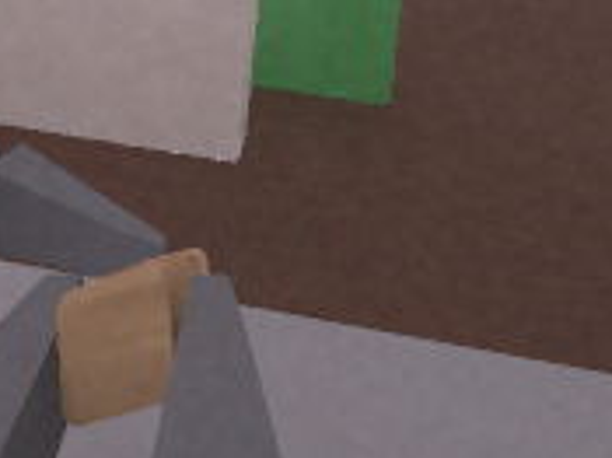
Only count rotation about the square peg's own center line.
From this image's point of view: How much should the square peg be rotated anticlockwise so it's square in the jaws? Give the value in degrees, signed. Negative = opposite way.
-12
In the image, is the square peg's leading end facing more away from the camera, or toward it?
Away
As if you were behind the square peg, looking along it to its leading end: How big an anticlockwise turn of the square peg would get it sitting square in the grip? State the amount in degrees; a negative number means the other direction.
-12
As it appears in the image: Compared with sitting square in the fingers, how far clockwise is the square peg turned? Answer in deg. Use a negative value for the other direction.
-12
